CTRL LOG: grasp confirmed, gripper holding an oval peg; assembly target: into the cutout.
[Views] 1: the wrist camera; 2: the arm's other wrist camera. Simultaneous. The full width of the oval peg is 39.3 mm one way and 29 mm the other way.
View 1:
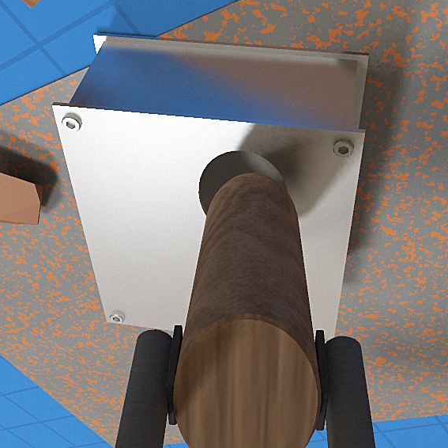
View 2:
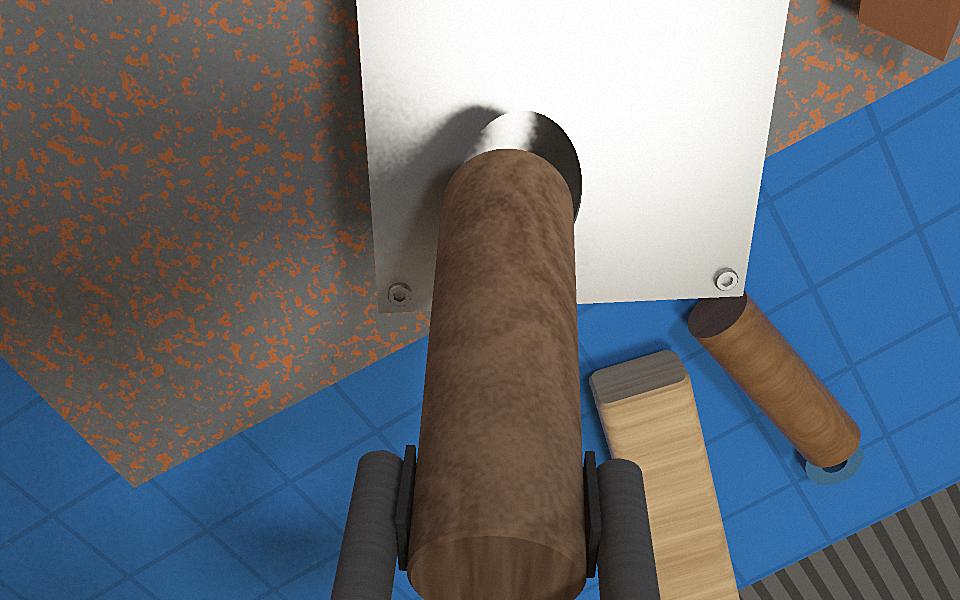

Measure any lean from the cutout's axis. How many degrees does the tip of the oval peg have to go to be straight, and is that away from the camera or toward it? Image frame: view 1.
24.1°, toward the camera
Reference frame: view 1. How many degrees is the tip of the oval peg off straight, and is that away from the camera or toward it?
24.1°, away from the camera
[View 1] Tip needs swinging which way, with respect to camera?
Toward the camera.
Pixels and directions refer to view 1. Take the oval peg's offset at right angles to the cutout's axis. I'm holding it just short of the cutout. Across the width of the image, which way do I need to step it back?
To the left.
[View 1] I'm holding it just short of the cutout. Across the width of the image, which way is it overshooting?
To the right.
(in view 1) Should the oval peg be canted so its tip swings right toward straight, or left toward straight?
Right
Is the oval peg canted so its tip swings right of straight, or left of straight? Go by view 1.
Left
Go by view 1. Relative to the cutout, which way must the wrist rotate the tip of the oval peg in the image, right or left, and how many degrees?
Right, 3.5 degrees
